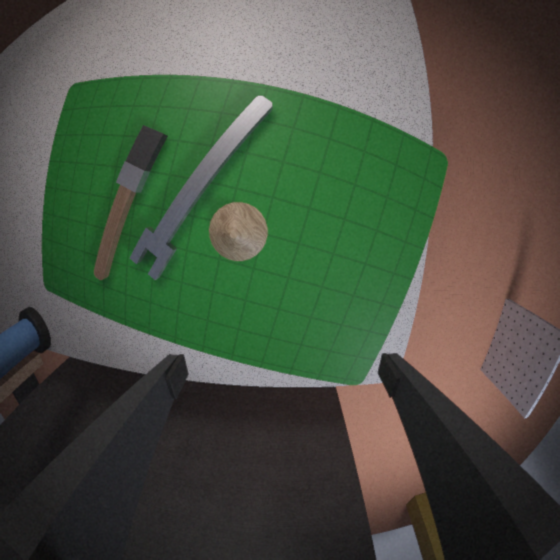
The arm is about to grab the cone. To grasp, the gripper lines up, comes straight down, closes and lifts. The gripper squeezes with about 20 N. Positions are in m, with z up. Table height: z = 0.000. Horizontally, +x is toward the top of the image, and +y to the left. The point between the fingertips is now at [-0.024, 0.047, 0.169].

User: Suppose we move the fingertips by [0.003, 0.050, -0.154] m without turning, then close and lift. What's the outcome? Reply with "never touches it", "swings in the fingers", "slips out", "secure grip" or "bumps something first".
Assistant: never touches it

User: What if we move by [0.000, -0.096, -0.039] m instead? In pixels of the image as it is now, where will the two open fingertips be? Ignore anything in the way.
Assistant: [368, 325] and [475, 316]

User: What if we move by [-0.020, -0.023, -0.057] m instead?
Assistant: [251, 339] and [376, 336]

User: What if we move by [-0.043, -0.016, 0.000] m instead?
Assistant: [231, 426] and [388, 419]

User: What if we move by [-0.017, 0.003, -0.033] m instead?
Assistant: [205, 353] and [351, 353]

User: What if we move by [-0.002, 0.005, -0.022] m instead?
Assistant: [192, 342] and [356, 342]

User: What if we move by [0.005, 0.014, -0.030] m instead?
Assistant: [179, 323] and [338, 324]

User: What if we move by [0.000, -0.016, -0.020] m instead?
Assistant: [228, 343] and [394, 339]

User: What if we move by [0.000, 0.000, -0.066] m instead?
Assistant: [218, 307] and [346, 306]
